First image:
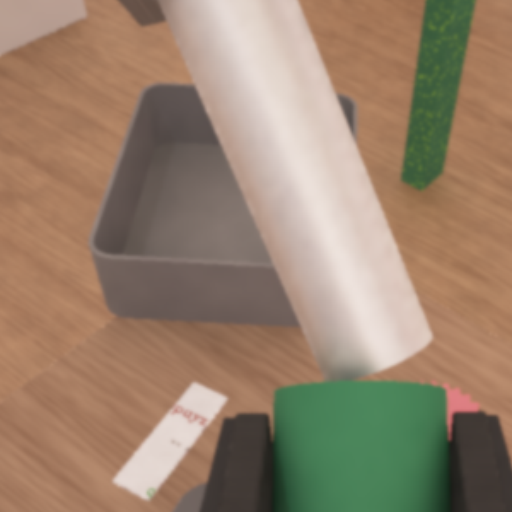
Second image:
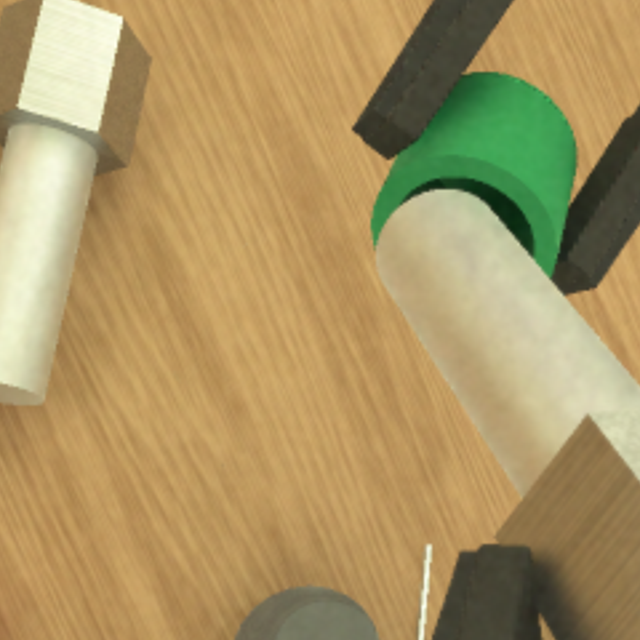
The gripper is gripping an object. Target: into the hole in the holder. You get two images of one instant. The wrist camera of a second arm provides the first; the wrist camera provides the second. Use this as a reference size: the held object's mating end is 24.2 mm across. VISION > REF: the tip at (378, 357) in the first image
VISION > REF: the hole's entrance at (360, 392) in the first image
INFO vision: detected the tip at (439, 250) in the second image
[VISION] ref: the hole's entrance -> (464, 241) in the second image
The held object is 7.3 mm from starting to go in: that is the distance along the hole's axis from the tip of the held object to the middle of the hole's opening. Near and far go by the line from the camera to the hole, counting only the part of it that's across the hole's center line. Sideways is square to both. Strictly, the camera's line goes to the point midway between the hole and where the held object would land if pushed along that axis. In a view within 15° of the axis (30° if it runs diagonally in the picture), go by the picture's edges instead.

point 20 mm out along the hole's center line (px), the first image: (359, 297)
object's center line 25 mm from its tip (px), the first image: (331, 245)
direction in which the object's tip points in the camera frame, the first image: [0.39, 0.90, 0.19]
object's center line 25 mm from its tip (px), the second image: (489, 317)
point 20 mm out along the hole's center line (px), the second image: (444, 299)
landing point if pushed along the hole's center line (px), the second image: (447, 230)
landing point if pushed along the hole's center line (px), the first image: (378, 392)
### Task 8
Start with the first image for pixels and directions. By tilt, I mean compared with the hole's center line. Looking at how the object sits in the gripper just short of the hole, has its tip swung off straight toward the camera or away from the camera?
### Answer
Its tip has swung 22° away from the camera.
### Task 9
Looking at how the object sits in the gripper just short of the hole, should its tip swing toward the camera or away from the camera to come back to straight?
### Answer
Its tip should swing 22° toward the camera.
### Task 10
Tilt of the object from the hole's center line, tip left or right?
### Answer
right
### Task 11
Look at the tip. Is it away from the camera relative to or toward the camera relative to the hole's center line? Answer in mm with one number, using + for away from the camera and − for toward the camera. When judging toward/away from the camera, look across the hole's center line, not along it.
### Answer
0
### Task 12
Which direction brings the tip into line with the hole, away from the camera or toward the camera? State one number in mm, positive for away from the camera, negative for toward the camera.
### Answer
0
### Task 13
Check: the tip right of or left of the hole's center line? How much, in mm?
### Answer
right, 4 mm
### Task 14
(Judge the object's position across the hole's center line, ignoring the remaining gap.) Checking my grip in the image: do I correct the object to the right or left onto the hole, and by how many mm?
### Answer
Left, 4 mm
